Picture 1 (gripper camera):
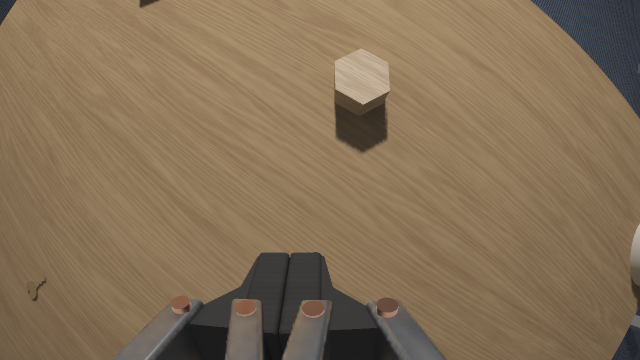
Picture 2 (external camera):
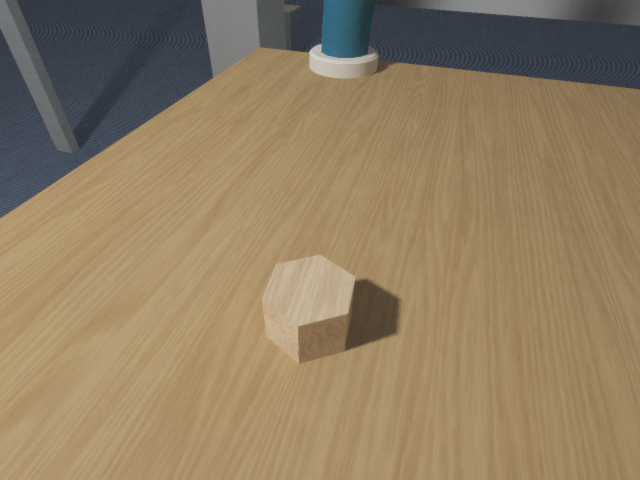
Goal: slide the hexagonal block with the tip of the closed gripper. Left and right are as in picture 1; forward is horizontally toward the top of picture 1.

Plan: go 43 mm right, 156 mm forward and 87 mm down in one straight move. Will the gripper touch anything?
No.
